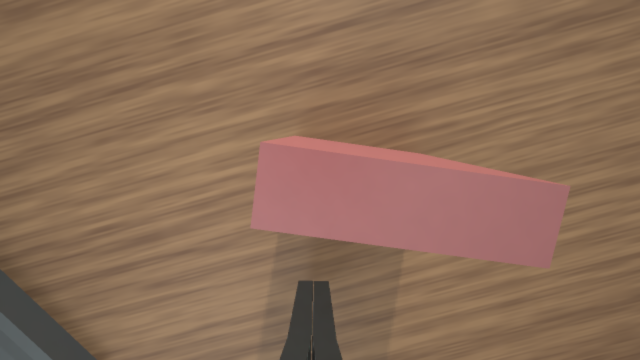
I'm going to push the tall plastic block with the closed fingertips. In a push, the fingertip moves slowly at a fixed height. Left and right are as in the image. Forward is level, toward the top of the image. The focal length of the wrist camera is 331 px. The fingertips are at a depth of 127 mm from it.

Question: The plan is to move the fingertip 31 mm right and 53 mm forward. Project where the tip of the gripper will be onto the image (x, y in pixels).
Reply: (398, 160)

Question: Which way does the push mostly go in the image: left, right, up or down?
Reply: up

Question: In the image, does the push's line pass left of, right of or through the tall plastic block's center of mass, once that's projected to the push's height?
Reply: Right of it

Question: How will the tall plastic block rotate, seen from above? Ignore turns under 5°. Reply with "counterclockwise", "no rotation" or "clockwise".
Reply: counterclockwise

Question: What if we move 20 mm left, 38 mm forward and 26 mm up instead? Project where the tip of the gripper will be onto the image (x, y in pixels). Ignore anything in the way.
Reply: (241, 218)
